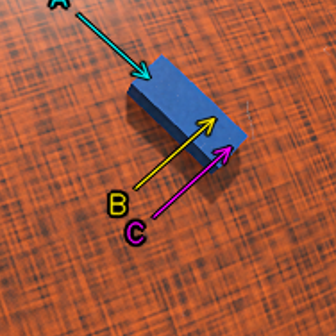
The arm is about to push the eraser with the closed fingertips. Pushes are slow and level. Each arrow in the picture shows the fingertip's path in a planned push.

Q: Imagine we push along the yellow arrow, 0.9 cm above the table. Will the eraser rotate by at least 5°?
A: Yes
